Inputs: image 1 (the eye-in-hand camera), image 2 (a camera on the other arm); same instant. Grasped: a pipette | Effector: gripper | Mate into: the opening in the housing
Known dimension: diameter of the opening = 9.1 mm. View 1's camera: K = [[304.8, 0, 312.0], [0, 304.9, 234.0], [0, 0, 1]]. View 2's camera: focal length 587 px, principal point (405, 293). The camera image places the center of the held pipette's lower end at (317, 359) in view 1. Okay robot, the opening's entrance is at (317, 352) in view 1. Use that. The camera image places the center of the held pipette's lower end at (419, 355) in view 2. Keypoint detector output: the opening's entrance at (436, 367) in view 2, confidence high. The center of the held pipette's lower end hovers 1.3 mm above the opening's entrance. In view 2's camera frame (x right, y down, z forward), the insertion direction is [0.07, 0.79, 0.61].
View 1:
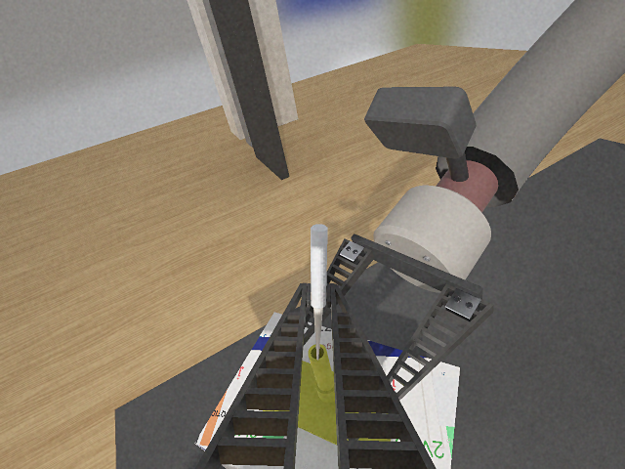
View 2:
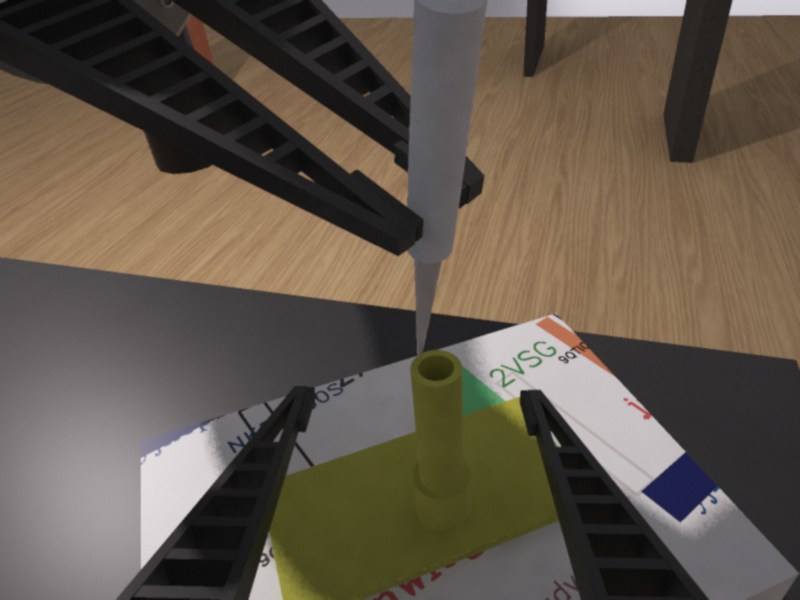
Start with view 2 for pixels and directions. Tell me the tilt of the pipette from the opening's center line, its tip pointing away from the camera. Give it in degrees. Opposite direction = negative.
18

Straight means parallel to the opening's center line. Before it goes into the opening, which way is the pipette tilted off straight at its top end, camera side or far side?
Camera side

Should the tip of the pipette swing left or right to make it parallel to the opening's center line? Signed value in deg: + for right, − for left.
5

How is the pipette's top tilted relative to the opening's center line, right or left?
right

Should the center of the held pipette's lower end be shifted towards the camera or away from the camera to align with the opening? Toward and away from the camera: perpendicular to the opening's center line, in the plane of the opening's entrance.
towards

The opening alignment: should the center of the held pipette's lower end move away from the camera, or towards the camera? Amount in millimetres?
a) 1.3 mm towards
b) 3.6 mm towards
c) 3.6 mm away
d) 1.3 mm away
b

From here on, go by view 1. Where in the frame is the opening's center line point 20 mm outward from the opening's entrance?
(312, 336)

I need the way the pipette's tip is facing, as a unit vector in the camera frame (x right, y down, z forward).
[0.00, 0.92, 0.40]

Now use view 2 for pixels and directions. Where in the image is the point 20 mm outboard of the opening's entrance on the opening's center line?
(432, 305)

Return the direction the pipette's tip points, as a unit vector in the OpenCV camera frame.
[-0.02, 0.57, 0.82]

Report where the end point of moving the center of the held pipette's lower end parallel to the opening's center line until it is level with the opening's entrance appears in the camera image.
(419, 358)

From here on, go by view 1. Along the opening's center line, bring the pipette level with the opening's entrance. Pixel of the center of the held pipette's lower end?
(318, 360)
